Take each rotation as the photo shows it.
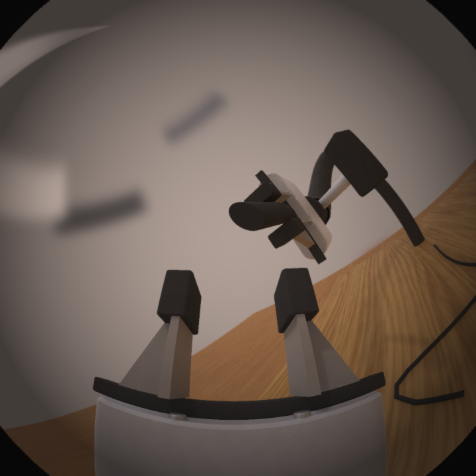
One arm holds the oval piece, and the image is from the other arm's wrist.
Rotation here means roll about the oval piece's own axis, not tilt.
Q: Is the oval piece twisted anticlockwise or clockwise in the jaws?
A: Anticlockwise
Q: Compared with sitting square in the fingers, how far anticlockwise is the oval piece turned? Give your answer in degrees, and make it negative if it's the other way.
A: 31
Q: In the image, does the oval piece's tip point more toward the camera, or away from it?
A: Toward
